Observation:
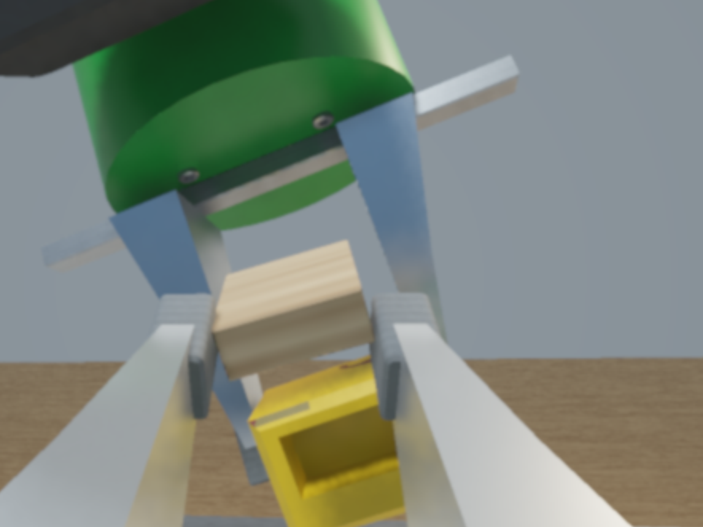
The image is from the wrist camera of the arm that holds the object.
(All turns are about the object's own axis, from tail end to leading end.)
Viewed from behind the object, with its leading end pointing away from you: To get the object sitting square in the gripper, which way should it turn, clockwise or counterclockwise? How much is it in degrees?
17 degrees clockwise
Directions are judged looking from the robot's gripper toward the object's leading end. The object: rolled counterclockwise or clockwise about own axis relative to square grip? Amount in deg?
17 degrees counterclockwise
